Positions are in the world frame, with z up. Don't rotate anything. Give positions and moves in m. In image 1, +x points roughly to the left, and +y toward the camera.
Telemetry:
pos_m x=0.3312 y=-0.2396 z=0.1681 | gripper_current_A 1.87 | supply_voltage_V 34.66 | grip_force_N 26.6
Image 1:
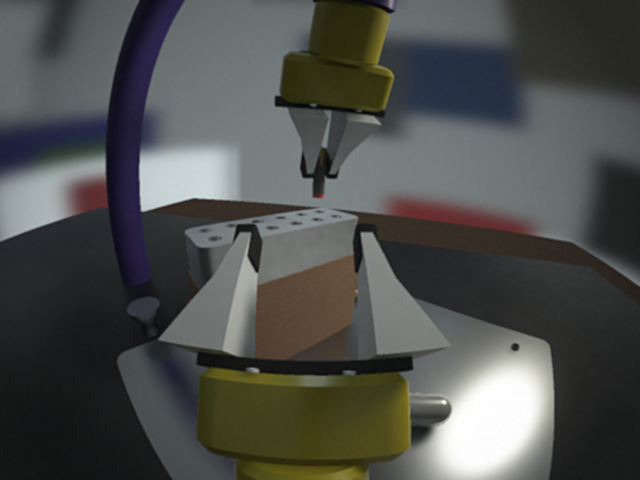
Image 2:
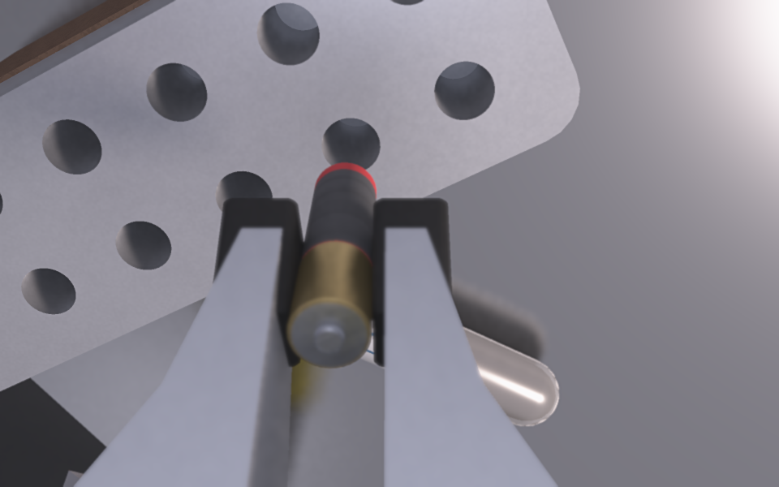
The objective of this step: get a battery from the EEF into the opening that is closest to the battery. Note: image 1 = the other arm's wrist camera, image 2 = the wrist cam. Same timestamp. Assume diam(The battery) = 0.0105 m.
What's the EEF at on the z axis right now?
0.1681 m

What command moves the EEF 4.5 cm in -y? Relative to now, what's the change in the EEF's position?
x=0.0000 y=-0.0450 z=0.0000

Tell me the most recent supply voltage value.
34.66 V
